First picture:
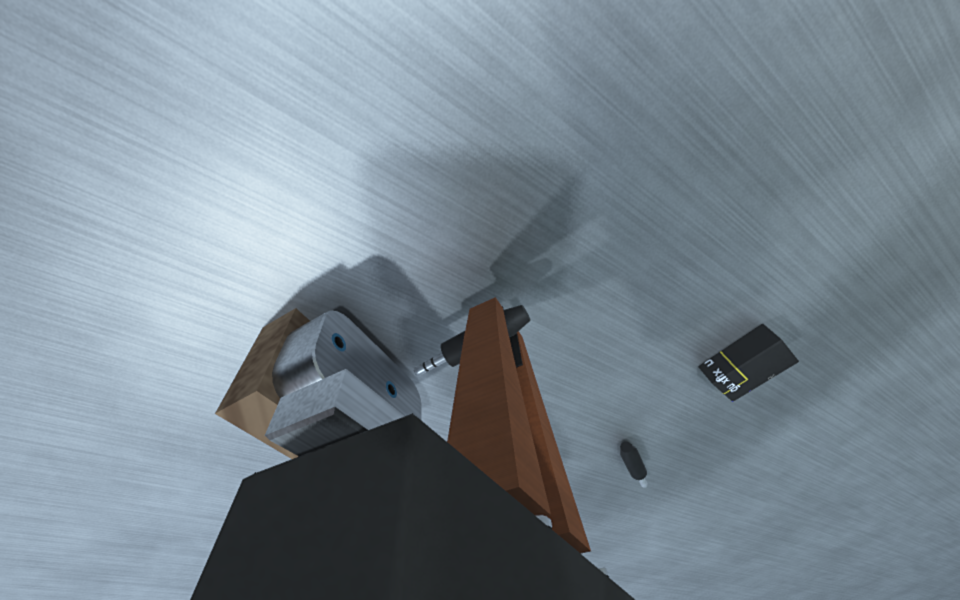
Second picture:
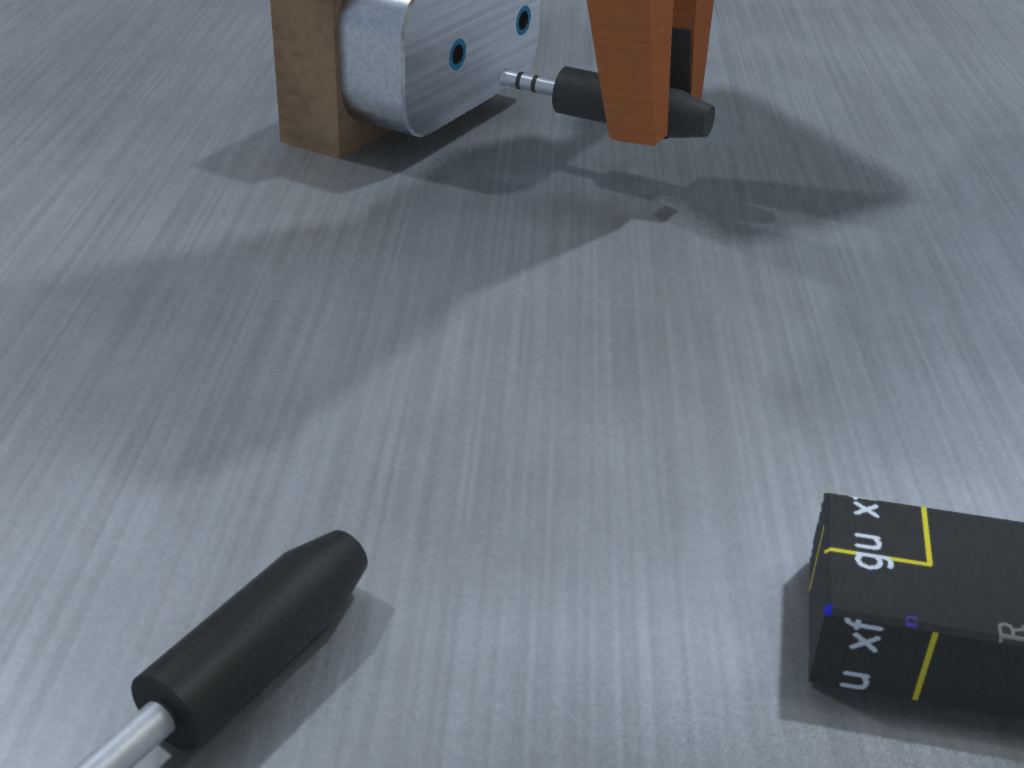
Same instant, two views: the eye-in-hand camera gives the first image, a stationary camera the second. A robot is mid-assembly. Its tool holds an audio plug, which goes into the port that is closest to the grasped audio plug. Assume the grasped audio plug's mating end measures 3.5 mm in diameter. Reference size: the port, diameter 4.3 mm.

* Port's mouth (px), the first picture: (391, 389)
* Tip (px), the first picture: (415, 372)
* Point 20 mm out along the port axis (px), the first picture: (438, 366)
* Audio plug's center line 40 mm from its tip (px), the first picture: (512, 320)
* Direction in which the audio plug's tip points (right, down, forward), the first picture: [-0.85, 0.48, 0.22]
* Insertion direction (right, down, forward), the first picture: [-0.87, 0.46, 0.19]
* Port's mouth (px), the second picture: (457, 54)
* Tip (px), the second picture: (500, 76)
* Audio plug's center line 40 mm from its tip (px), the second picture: (683, 115)
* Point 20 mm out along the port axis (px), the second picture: (541, 74)
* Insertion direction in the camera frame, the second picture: [-0.86, -0.31, 0.40]
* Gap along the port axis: 10.5 mm
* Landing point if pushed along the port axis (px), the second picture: (457, 65)
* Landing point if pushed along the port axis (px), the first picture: (391, 384)
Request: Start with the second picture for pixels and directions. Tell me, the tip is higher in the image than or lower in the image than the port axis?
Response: Lower
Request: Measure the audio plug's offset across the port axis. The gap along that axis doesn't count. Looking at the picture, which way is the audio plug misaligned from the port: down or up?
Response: Down
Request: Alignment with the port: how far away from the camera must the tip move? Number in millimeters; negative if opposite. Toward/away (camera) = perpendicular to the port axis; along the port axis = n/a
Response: -1.0
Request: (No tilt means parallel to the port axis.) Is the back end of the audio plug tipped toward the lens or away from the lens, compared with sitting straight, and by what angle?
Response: Away from the lens, 2°
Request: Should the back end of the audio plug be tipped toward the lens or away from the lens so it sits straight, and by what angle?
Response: Toward the lens, 2°
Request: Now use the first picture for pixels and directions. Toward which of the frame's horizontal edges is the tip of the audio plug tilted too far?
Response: Toward the bottom edge
